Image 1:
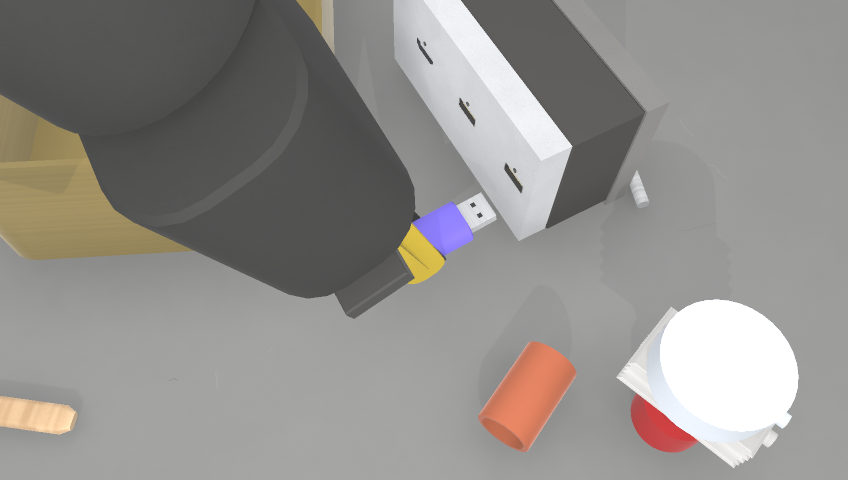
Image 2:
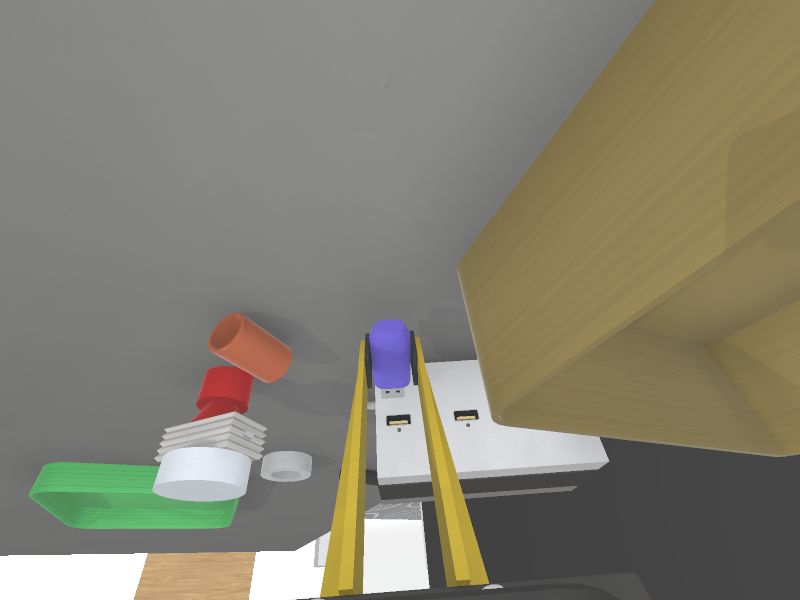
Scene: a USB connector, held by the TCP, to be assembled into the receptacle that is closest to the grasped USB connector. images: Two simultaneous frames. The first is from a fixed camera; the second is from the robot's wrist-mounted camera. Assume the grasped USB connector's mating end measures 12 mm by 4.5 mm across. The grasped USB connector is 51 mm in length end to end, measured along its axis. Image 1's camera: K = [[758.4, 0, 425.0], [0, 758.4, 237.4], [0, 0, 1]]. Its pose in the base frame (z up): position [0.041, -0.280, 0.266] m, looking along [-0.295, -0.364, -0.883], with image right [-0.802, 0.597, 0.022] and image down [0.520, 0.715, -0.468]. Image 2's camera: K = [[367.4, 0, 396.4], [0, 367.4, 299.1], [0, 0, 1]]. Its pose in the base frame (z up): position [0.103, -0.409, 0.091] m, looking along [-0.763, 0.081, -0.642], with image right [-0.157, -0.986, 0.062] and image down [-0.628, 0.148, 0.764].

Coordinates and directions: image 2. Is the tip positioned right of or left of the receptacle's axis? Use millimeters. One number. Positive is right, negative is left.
-2.3
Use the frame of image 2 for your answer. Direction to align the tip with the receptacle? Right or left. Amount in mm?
2.3 mm right
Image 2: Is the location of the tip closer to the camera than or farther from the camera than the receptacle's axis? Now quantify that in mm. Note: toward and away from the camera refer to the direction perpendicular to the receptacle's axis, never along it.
9.2 mm farther
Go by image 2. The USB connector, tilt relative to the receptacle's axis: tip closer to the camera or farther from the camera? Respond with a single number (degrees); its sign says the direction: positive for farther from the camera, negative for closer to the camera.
-8
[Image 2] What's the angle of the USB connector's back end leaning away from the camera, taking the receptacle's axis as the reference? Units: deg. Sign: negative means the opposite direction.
8
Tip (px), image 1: x=489, y=205
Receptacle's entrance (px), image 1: x=513, y=177
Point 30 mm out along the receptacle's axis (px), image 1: x=446, y=209
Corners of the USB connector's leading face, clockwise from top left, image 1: x=481, y=191, x=496, y=215, x=496, y=219, x=481, y=196
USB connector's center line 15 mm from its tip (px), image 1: x=456, y=223
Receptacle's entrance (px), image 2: x=398, y=419
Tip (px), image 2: x=392, y=394
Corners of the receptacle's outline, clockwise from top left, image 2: x=386, y=415, x=410, y=414, x=410, y=423, x=386, y=425
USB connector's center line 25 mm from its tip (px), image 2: x=391, y=364
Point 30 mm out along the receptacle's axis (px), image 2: x=397, y=394
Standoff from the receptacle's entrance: 11.5 mm
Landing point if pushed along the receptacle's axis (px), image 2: x=393, y=403
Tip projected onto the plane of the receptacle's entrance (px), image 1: x=513, y=194
